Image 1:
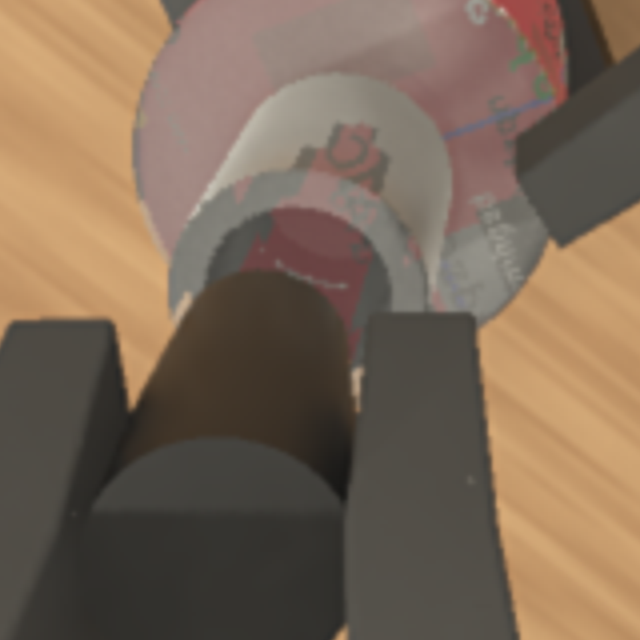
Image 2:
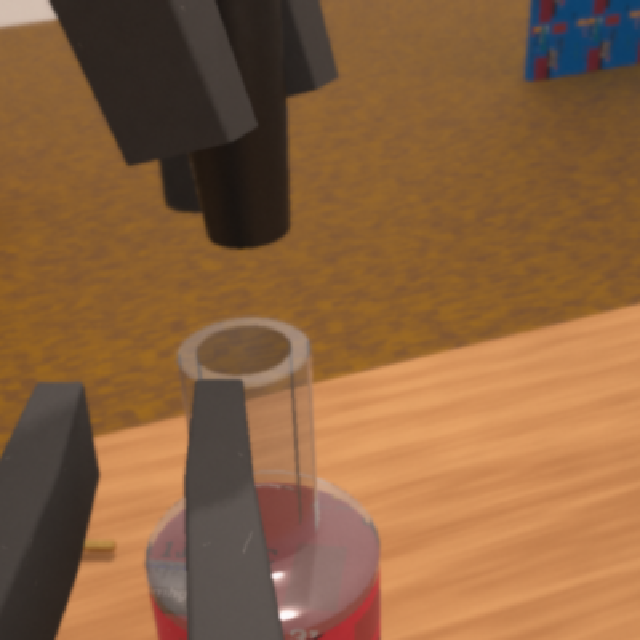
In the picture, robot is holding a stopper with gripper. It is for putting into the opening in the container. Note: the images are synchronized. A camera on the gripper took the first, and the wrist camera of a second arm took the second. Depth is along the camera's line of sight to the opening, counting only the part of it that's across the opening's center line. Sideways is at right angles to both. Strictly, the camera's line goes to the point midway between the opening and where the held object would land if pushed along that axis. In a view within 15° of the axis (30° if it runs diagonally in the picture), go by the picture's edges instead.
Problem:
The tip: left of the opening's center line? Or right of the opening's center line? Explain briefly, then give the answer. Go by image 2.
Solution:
Tip at (248, 228), opening at (243, 349)
Gap along the axis ≈ 24.0 mm
Pushed straight in, it lands at (259, 354)
Its miss has a component of 15.1 px right
Scale that way ≈ 5.64 px/mm
Offset = 15.1 / 5.64 = 2.7 mm
So: right
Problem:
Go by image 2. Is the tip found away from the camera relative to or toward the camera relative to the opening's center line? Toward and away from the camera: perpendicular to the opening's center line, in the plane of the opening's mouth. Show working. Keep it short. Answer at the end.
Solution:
Image 2: tip at (248, 228), opening at (243, 349)
Image 1: tip at (262, 351), opening at (298, 297)
Let g be the gap along the axis, d the offset away from image 2's camera, and s the offset to the right in image 2
s ≈ 2.7 mm
In image 2 it looks 19.5 mm out along the axis: 0.86 g + 0.52 d = 19.5
In image 1 it looks 5.0 mm out along the axis: 0.33 g + 0.79 d - 0.51 s = 5.0
Solving: g = 23.8 mm, d = -1.9 mm
So: toward
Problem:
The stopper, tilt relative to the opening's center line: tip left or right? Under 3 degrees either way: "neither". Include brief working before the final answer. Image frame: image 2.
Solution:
Tip at (248, 228)
30 mm back along its center line: (224, 41)
If it were straight, that would be at (232, 38)
The difference has a component of 8.1 px left
At about 6.92 px/mm, that's 8.1 / 6.92 = 1.2 mm
Its back end leans asin(1.2 / 30) = 2° that way, so its tip points right
So: neither
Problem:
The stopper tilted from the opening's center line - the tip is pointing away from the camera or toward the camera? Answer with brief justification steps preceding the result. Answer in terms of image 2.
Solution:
Tip at (248, 228)
30 mm back along its center line: (224, 41)
If it were straight, that would be at (232, 38)
The difference has a component of 2.8 px toward the camera
At about 1.7 px/mm, that's 2.8 / 1.7 = 1.6 mm
Its back end leans asin(1.6 / 30) = 3° that way, so its tip points away from the camera
So: away
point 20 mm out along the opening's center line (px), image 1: (268, 374)
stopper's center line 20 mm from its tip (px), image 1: (243, 446)
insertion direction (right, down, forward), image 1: [0.01, -0.32, 0.95]
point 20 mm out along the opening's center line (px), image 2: (233, 247)
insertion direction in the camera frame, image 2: [0.06, 0.83, 0.55]
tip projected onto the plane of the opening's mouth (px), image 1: (298, 261)
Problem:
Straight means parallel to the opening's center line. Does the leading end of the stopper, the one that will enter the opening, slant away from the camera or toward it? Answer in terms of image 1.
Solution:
away
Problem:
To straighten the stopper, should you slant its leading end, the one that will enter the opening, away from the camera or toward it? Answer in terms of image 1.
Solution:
toward
